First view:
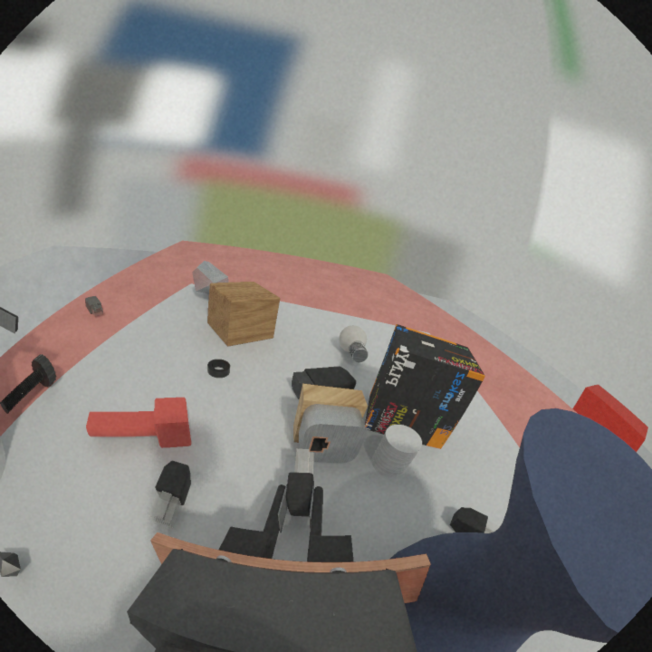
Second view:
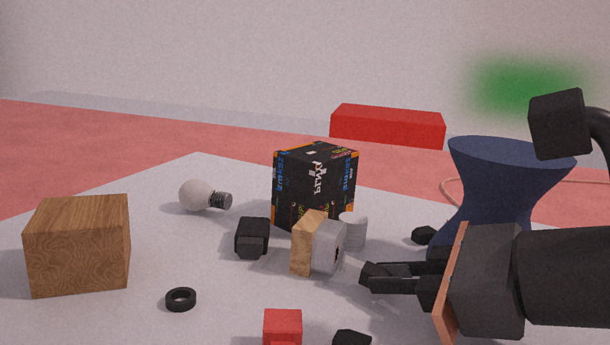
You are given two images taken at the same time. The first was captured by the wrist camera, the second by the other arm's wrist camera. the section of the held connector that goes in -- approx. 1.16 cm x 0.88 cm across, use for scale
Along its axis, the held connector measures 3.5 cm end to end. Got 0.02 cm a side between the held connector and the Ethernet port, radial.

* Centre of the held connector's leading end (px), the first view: (303, 454)
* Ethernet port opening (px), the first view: (317, 444)
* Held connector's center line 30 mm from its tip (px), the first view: (299, 504)
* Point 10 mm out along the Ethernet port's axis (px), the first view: (319, 458)
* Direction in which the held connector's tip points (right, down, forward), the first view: [0.01, -0.52, 0.85]
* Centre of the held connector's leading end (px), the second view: (342, 263)
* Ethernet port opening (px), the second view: (336, 254)
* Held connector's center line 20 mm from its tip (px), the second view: (368, 274)
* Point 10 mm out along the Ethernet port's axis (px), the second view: (349, 257)
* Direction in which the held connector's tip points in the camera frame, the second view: [-0.88, -0.33, 0.33]
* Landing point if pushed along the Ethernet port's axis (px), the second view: (333, 260)
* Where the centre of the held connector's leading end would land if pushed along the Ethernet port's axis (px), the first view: (303, 444)
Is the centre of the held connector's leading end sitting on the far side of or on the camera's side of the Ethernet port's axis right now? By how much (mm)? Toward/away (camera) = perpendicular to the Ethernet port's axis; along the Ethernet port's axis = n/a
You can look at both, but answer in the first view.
Camera's side, 1.3 mm
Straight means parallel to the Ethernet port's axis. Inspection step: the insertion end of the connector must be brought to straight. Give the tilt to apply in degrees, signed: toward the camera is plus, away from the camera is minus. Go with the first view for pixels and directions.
-7.2°
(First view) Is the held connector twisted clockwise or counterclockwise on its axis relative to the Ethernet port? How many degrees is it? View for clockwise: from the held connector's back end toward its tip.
Counterclockwise, 14.2°
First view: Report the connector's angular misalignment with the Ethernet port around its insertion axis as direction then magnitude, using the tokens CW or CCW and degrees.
CCW 14.2
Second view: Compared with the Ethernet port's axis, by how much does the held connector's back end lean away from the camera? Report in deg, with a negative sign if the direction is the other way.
-0.1
